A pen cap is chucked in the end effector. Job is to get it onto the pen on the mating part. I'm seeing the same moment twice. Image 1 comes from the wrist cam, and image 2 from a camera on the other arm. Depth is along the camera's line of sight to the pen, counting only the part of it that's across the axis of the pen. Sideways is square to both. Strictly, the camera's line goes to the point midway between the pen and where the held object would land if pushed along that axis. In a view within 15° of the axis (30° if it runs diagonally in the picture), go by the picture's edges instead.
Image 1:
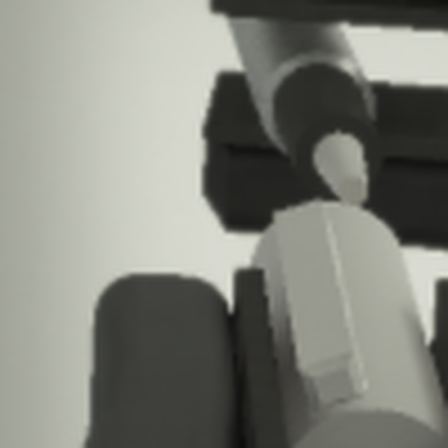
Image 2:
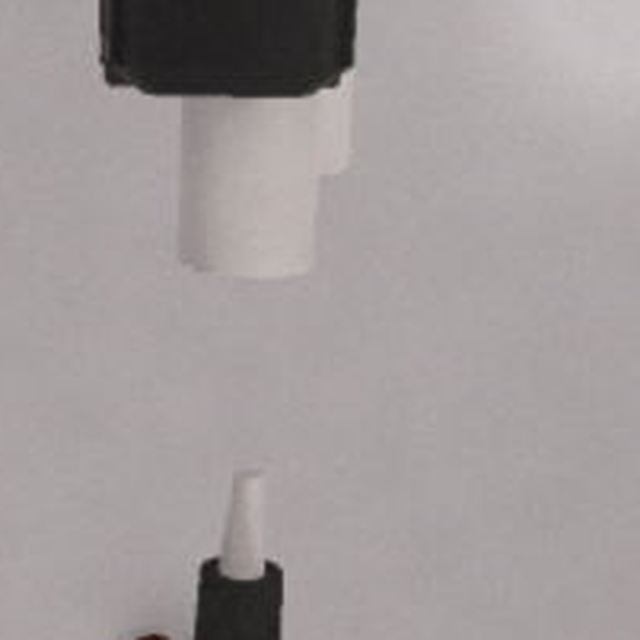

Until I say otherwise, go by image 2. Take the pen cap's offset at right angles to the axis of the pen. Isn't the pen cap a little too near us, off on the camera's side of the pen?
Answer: No

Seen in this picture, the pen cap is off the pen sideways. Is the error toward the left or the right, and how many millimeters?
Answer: Toward the left, 1.1 mm

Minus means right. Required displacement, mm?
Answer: -1.1 mm

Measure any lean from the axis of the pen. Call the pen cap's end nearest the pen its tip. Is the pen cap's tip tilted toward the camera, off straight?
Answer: Yes.
